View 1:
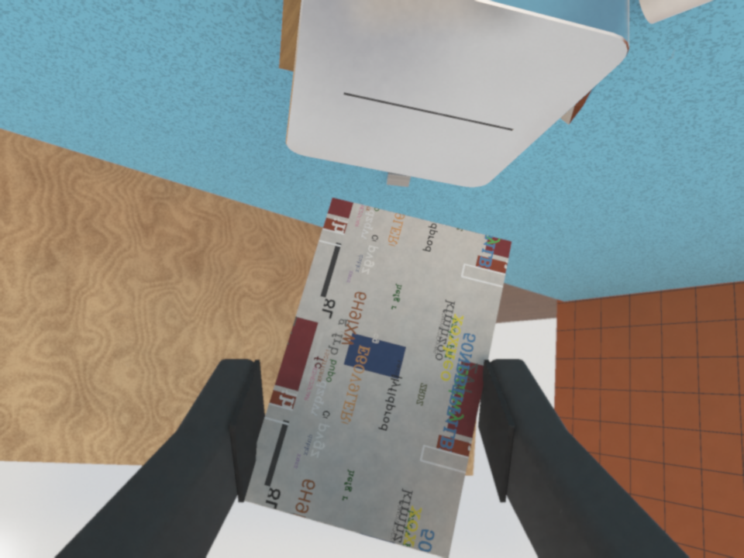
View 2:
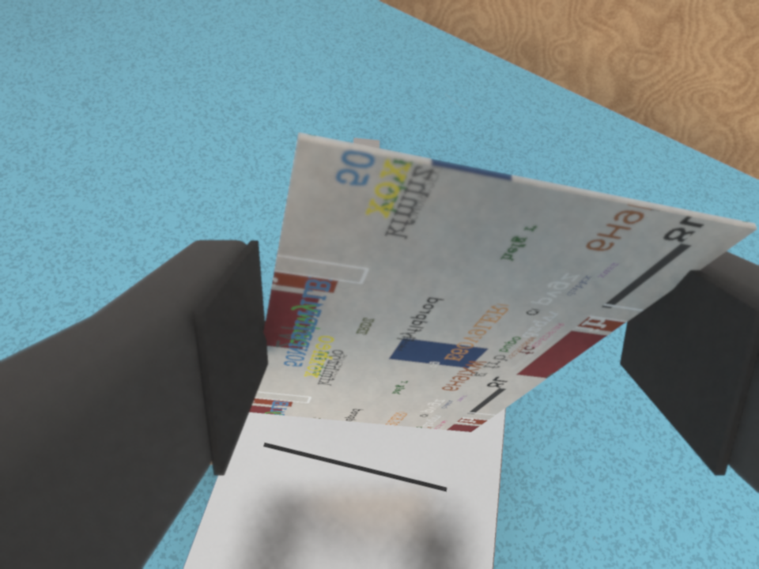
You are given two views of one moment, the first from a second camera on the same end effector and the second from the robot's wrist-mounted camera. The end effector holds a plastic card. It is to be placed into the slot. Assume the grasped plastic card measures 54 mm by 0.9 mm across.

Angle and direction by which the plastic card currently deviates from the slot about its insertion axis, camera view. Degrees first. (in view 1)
12° counterclockwise
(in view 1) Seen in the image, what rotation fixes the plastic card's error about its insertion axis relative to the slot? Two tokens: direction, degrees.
clockwise 12
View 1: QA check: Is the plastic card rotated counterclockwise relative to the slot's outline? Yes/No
Yes
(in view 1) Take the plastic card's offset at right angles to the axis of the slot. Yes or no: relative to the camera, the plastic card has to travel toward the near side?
Yes
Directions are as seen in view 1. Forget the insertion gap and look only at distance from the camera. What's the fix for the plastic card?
Move it toward the camera.
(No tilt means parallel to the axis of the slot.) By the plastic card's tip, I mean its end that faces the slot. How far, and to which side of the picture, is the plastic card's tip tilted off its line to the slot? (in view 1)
8° to the right
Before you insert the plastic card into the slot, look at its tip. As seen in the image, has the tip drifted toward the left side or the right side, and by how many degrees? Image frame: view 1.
The right side, 8 degrees
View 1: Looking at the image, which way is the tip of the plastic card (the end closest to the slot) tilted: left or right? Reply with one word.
right
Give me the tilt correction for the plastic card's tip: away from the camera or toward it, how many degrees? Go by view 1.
Toward the camera, 3°
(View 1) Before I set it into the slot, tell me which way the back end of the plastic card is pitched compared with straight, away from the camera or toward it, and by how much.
Toward the camera by 3°
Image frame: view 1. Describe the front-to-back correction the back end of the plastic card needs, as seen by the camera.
Leaning away from the camera
